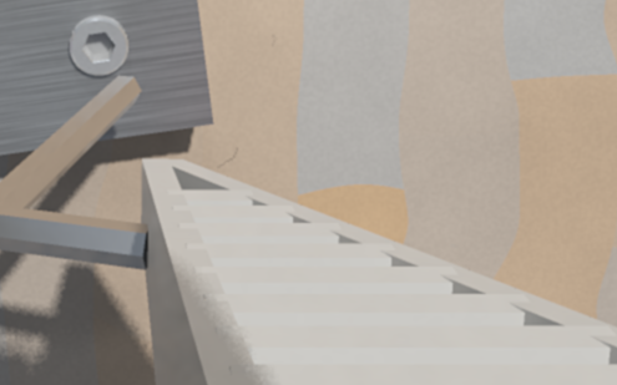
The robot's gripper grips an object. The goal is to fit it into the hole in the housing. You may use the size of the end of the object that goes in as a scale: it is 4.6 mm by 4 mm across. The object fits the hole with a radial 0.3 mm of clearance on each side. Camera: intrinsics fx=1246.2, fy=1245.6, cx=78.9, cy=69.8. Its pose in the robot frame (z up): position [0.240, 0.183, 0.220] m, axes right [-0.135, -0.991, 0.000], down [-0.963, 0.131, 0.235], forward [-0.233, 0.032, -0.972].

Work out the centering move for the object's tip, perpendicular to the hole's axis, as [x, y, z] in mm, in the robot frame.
[1.6, 3.5, 0.0]
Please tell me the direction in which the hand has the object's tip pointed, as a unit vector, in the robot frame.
[0.00, -0.33, -0.94]
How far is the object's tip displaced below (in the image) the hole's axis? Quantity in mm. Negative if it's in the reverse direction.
1.2
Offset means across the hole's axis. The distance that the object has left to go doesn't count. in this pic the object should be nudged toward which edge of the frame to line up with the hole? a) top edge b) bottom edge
a
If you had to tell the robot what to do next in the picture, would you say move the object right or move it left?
I'd say move it left.
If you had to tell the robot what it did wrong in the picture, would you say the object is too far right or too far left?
I'd say it's too far right.
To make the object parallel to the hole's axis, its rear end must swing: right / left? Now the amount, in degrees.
Right, 19°
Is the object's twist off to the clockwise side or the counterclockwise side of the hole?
clockwise
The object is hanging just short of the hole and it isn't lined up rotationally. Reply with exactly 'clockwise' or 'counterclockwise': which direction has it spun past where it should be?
clockwise
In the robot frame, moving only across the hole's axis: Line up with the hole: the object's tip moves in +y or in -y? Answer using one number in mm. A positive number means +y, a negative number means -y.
3.5
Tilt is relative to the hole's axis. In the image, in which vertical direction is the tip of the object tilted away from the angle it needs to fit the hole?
Up
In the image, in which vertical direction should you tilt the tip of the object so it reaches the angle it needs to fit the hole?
Down
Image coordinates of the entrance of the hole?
(99,47)
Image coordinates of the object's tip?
(126,89)
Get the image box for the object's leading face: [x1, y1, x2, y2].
[112, 75, 141, 102]
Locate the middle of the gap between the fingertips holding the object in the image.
(54,194)
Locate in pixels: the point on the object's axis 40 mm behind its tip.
(25,185)
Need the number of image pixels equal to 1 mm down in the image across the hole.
6.0
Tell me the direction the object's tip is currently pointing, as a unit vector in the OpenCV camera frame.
[0.33, -0.26, 0.91]
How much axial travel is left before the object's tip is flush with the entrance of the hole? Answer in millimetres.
Can't tell exactly from nearly end-on: about 5 to 26 mm. A look from the side would help.
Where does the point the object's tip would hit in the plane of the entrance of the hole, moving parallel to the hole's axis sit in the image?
(121,54)
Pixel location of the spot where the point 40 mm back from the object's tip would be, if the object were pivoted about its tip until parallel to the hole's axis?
(139,177)
